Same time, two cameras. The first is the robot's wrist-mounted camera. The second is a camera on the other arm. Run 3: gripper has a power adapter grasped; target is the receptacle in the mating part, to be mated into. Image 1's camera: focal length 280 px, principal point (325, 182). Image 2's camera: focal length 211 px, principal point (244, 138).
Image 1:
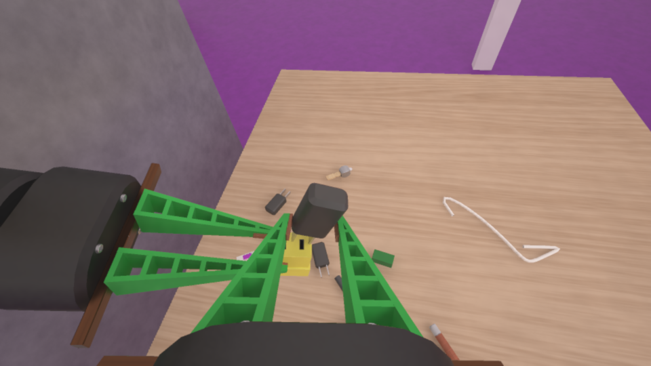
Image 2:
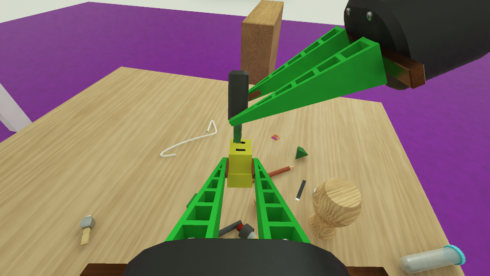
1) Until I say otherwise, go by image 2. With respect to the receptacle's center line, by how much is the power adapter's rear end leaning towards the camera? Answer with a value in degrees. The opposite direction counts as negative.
-11
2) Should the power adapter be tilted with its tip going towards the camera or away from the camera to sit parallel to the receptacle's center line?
Away
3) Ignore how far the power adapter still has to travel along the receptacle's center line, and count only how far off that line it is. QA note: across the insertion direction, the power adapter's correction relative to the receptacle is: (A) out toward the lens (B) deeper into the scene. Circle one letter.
A
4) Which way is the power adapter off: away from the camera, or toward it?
away
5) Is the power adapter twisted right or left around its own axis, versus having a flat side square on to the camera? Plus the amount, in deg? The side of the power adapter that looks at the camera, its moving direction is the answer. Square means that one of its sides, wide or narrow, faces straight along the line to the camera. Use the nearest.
Unclear from this view: somewhere between 11° left and 18° right. A closer look or another angle would help.
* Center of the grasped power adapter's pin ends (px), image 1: (300, 239)
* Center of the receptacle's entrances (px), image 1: (292, 244)
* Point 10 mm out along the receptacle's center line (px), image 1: (294, 237)
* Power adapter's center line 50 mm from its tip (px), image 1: (324, 202)
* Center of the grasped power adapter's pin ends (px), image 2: (237, 140)
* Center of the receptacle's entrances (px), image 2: (240, 146)
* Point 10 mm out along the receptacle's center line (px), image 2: (240, 135)
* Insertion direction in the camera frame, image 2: [-0.03, 0.88, 0.47]
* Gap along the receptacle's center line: 2.5 mm
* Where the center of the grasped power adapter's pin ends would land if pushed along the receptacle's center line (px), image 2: (237, 142)
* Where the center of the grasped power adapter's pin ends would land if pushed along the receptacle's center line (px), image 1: (300, 240)
